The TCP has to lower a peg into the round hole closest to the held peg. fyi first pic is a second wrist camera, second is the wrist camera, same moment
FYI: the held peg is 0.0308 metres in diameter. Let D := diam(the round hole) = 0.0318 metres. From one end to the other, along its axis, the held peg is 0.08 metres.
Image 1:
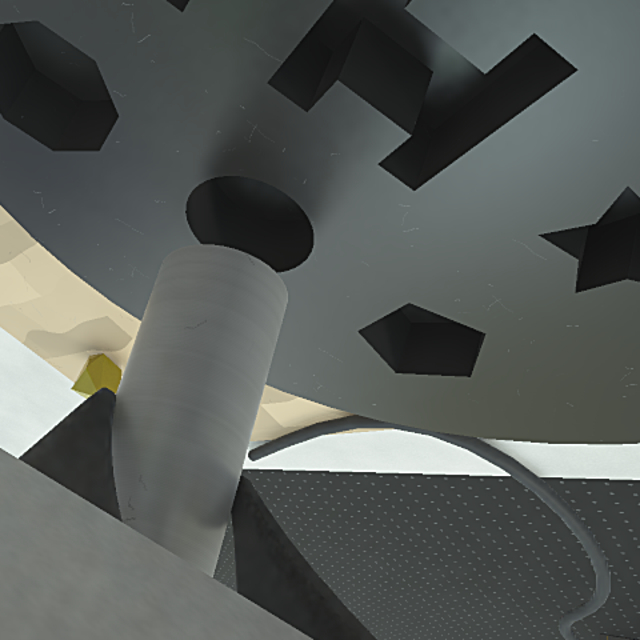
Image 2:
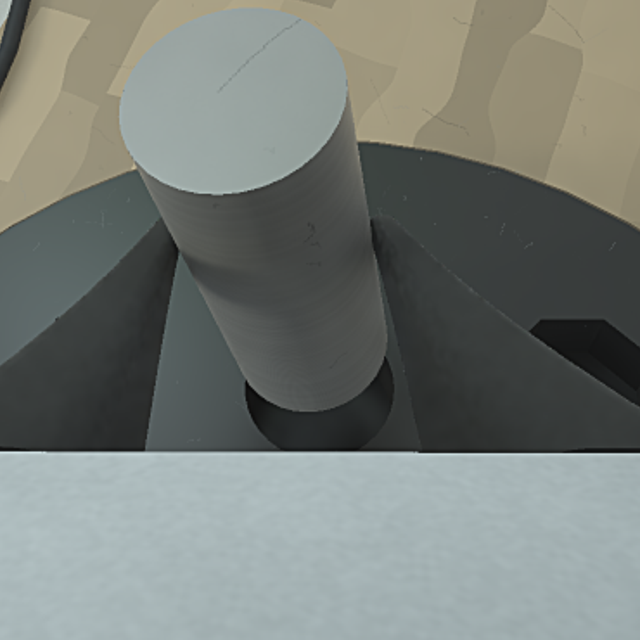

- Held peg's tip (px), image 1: (223, 287)
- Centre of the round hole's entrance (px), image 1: (248, 228)
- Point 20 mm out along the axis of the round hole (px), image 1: (219, 294)
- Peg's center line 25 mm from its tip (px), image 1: (194, 379)
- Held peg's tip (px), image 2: (310, 338)
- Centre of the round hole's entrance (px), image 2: (318, 386)
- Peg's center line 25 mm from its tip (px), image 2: (292, 283)
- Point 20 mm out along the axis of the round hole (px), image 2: (315, 348)
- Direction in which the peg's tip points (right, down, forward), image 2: [0.19, 0.50, 0.84]
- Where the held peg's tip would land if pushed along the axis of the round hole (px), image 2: (313, 366)
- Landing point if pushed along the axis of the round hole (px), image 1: (243, 239)
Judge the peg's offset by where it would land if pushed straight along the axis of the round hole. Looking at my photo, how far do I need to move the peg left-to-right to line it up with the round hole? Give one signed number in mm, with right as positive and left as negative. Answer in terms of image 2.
+0.9 mm
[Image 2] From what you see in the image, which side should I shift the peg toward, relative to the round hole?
The right
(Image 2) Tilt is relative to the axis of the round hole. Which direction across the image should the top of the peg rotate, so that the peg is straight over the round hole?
Right
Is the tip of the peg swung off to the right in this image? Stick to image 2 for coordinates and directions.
Yes.
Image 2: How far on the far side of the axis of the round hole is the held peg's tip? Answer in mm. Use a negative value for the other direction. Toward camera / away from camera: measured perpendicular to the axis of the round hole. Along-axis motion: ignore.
4.5
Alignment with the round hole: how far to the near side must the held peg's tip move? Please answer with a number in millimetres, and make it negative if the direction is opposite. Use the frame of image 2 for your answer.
4.5
